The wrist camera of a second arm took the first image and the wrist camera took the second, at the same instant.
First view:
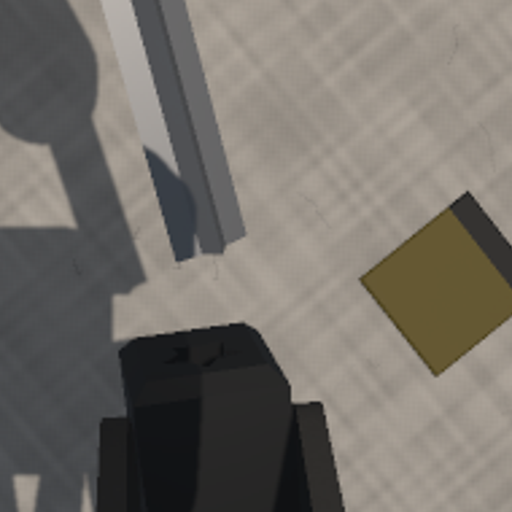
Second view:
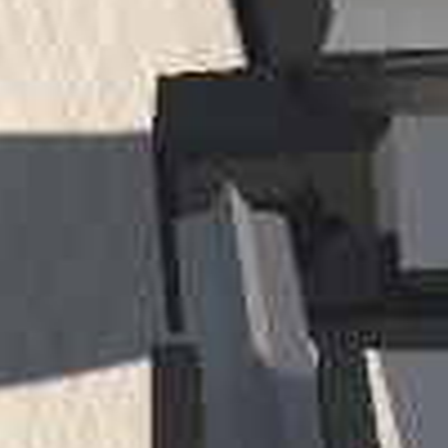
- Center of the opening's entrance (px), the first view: [201, 353]
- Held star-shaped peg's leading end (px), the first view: [206, 247]
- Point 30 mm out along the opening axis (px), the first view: [173, 107]
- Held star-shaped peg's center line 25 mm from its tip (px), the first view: [151, 48]
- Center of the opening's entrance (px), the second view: [296, 229]
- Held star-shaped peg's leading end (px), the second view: [230, 234]
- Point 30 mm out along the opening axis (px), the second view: [312, 310]
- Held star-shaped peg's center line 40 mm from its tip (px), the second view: [258, 435]
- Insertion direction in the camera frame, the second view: [0.02, -0.33, 0.94]
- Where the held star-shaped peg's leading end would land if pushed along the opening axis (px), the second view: [228, 206]
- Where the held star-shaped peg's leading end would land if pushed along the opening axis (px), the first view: [216, 336]
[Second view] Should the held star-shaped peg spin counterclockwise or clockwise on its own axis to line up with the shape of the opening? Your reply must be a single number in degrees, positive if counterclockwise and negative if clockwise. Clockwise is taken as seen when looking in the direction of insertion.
-15
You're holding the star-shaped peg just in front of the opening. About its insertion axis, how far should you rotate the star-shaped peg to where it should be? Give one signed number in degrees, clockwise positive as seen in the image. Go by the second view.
+15°
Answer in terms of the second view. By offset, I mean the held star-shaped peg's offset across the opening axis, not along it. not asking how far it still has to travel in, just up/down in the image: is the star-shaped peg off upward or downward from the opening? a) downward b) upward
b
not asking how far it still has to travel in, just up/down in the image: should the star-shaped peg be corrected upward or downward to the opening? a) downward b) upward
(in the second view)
a
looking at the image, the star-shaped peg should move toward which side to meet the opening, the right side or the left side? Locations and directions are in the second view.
the right side
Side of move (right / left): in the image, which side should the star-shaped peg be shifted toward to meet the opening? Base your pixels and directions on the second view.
Right
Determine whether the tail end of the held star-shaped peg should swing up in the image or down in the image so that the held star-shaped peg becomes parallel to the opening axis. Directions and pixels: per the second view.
Up
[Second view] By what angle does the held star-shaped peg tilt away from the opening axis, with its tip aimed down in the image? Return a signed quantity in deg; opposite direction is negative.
-9
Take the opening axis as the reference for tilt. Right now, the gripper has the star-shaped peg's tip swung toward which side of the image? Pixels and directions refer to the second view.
Left
